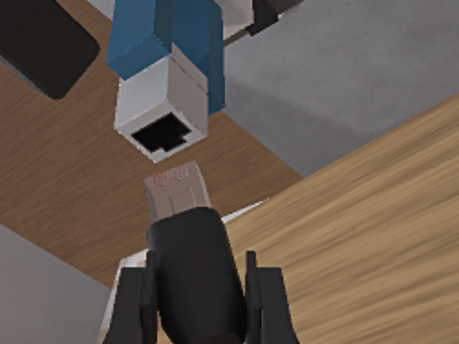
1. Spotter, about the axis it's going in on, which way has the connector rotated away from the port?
Clockwise
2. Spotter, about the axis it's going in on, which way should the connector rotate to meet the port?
Counterclockwise
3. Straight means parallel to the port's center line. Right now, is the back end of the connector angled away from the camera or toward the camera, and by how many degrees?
Toward the camera, 5 degrees
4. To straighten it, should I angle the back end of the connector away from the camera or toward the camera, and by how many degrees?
Away from the camera, 5 degrees
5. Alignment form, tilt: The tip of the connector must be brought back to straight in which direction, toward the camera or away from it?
The tip must be brought back 5° toward the camera.
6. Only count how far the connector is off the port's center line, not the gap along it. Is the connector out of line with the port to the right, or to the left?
right
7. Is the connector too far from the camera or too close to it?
Too close to the camera, by 14 mm.
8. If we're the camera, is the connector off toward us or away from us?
toward us
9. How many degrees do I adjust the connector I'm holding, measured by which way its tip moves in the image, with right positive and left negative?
10°
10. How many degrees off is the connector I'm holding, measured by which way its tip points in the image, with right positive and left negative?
-10°
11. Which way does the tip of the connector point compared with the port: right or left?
Left
